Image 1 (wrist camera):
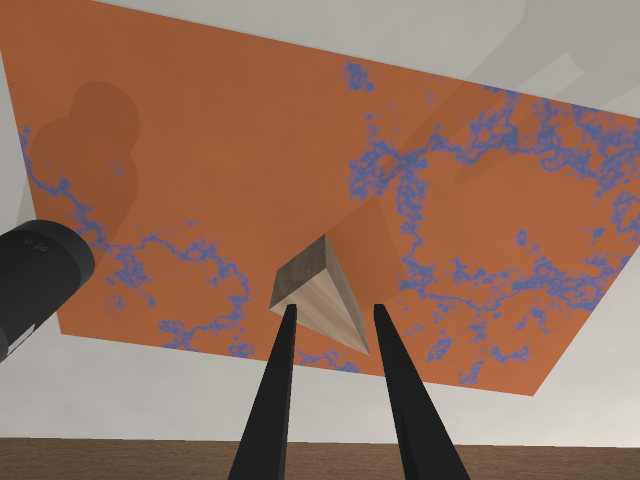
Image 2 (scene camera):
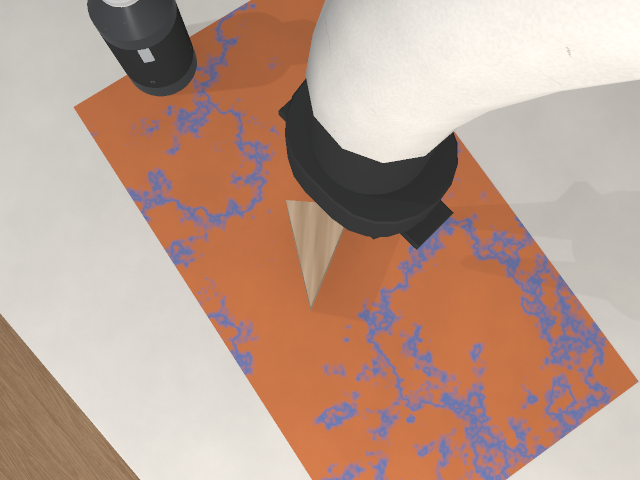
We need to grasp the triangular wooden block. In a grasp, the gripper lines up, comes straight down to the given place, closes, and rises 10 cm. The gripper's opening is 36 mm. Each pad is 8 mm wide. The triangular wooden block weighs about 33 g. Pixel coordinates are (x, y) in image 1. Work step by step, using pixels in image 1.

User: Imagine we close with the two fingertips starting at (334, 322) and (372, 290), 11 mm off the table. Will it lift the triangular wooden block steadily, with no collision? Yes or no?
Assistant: Way in: clear.
The fingers overlap it by 29 mm from their tips.
Width at the pads: 13 mm
Once gripped, the pads press on it about 20° from head-on.
Weight: about 33 g
Center of mass: (322, 292), 27 mm horizontally from the middle of where it's gripped
The pads can hold that.
Answer: Yes
